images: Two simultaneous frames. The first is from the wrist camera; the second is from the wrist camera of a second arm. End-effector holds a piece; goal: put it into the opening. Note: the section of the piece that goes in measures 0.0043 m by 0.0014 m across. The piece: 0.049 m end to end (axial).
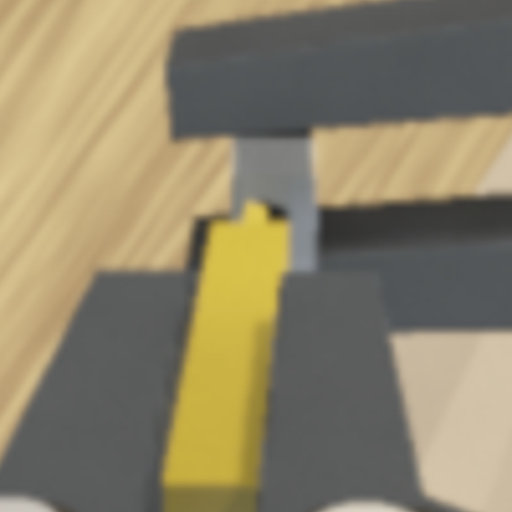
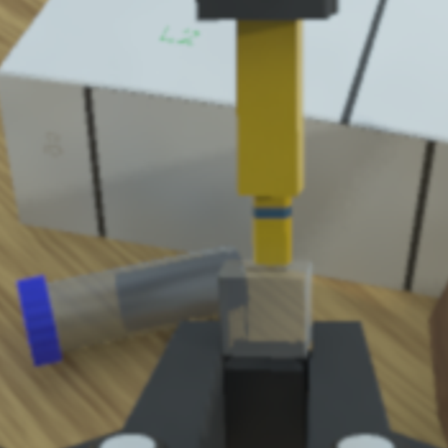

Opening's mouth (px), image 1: [273, 236]
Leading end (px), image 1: [256, 229]
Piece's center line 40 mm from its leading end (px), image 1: [224, 464]
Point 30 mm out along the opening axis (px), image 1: [274, 402]
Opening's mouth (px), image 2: [264, 268]
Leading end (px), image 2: [271, 263]
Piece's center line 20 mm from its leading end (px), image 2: [269, 82]
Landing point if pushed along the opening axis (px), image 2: [271, 265]
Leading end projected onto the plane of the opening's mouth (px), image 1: [256, 228]
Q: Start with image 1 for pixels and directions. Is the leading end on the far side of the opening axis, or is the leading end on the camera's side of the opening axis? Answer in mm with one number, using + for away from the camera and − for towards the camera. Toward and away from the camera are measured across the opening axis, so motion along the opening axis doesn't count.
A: -1
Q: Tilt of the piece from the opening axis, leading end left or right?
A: Right
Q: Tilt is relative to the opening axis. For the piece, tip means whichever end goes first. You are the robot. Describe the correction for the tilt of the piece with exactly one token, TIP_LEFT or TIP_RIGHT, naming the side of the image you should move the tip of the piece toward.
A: TIP_LEFT
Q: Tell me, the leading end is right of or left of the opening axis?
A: Left
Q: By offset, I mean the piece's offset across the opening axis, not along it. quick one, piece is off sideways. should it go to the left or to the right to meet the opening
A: to the right
